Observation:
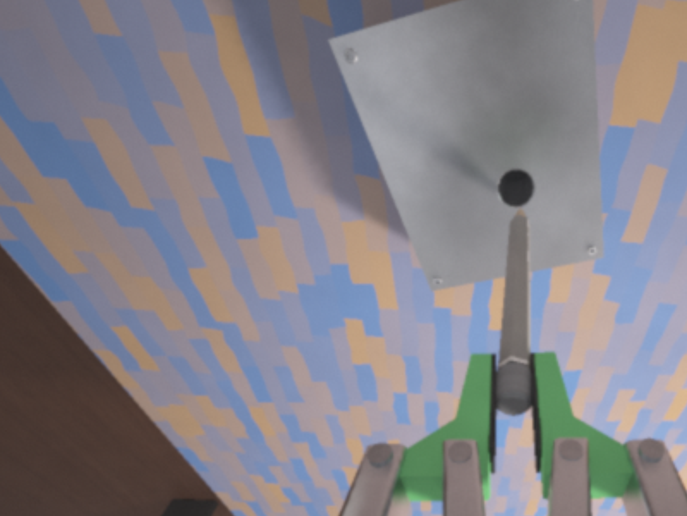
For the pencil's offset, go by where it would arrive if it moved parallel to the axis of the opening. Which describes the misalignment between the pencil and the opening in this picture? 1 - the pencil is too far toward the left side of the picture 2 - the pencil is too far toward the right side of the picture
2

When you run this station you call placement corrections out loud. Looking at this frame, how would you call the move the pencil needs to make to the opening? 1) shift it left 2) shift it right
1

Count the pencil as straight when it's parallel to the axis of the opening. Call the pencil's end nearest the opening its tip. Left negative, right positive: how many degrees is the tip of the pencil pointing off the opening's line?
3°

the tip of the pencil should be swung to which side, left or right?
left

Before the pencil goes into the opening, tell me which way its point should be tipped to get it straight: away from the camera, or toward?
Away

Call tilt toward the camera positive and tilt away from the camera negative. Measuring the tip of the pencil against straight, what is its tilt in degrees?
+2°

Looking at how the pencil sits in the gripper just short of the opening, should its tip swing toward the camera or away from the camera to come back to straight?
Its tip should swing 2° away from the camera.

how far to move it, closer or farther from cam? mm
closer, 7 mm
